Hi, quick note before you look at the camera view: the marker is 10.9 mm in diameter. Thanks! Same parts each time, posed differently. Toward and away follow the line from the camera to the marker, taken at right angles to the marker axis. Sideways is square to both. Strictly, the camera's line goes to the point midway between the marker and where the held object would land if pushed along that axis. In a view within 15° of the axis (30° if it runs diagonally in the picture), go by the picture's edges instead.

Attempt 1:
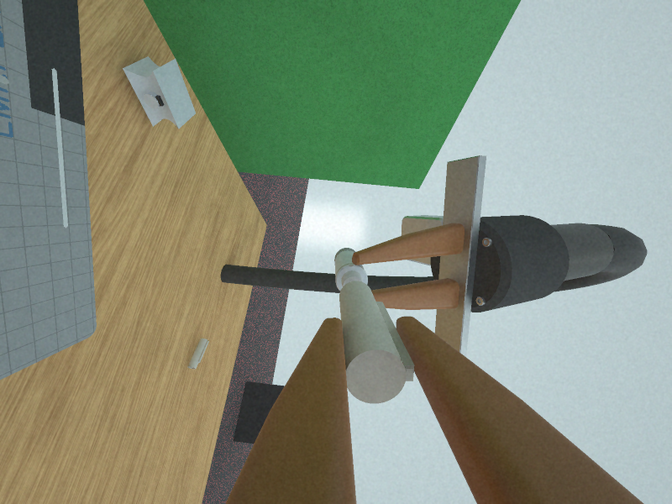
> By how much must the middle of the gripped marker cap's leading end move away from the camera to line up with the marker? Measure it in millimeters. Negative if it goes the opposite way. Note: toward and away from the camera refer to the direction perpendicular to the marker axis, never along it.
0.0
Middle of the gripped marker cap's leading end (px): (355, 296)
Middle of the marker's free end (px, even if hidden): (354, 290)
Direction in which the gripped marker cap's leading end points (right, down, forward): [-0.01, -0.20, 0.98]

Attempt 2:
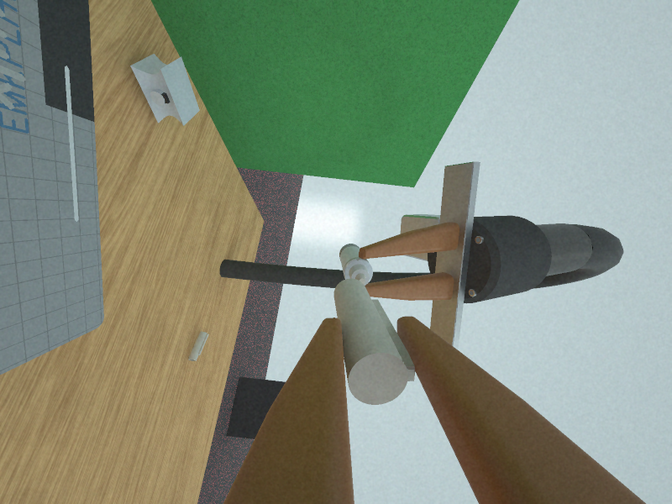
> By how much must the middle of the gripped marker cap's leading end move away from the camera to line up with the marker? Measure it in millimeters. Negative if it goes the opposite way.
4.1
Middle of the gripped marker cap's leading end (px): (350, 293)
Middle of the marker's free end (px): (362, 281)
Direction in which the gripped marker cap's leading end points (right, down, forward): [-0.07, -0.23, 0.97]

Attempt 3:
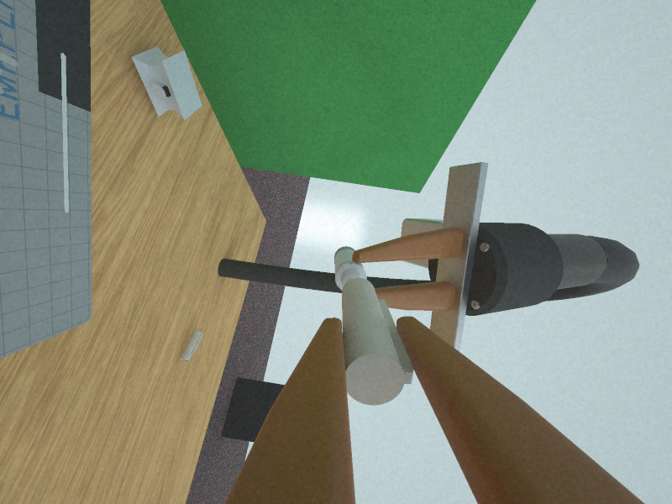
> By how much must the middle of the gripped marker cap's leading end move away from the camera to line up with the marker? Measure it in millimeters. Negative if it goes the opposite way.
0.6
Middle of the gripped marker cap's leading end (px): (358, 293)
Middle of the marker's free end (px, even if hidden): (353, 287)
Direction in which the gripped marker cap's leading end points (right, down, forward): [0.01, -0.24, 0.97]

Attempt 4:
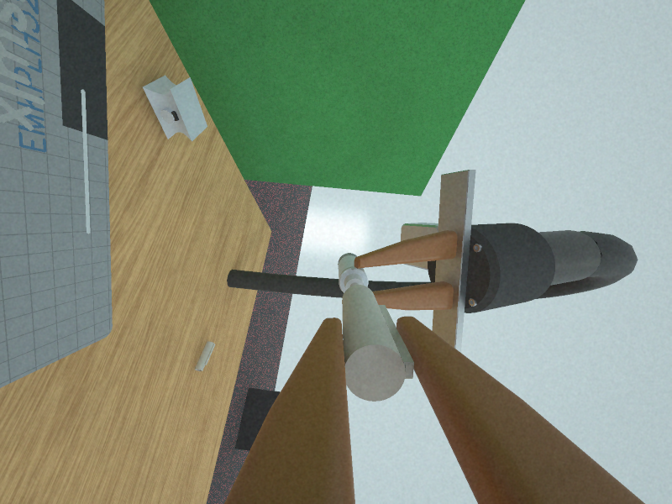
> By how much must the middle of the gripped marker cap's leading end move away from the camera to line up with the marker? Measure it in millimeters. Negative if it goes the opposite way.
2.5
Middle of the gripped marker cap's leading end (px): (358, 300)
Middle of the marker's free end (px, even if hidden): (355, 291)
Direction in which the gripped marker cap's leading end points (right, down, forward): [0.02, -0.14, 0.99]

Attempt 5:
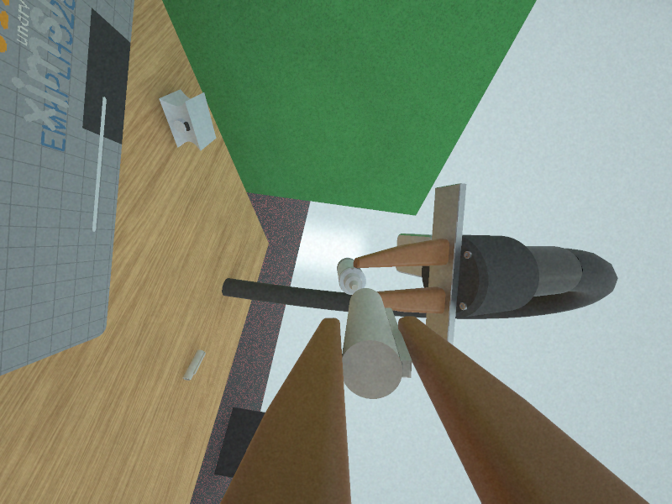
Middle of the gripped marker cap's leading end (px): (366, 303)
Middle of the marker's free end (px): (354, 287)
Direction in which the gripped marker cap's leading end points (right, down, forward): [0.10, -0.09, 0.99]

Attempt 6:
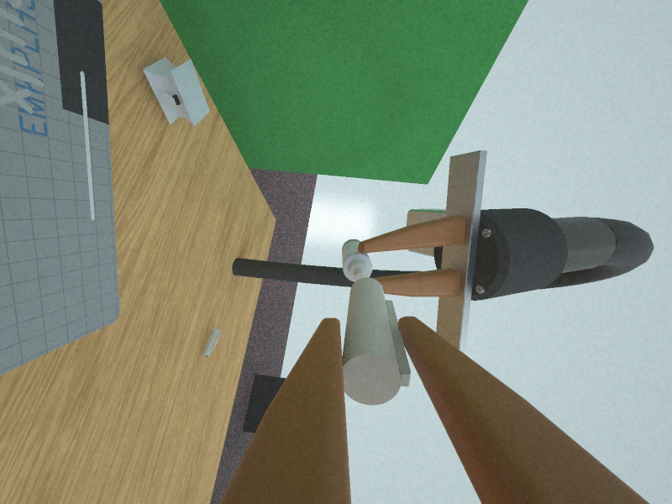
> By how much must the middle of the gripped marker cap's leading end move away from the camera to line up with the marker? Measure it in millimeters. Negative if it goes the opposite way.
-2.1
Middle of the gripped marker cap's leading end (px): (366, 292)
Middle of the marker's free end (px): (359, 275)
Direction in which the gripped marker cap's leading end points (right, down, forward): [0.10, -0.25, 0.96]

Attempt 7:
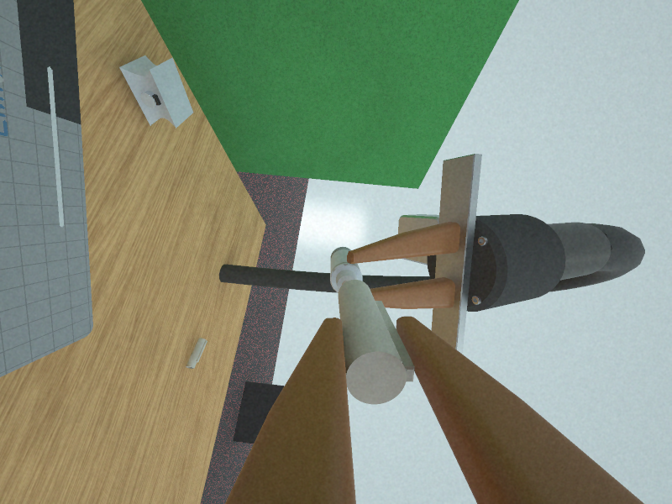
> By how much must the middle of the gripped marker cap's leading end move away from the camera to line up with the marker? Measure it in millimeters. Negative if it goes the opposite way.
-0.6
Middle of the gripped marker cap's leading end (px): (354, 295)
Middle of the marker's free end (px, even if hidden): (348, 289)
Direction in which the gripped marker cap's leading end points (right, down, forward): [-0.03, -0.22, 0.98]

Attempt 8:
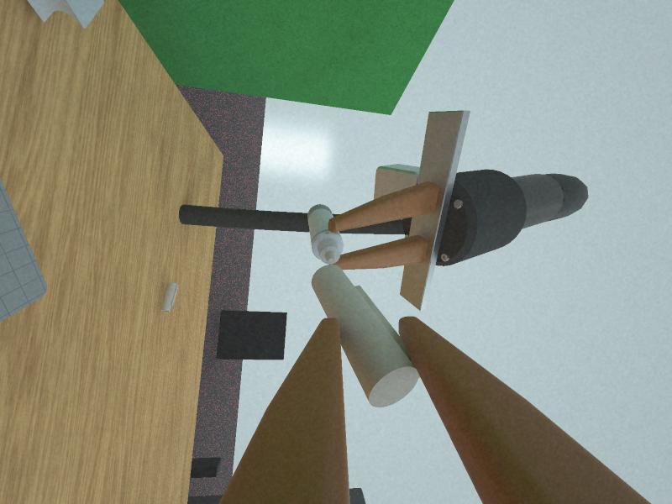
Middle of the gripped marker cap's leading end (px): (327, 279)
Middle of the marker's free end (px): (331, 261)
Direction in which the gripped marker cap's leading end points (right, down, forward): [-0.35, -0.44, 0.82]
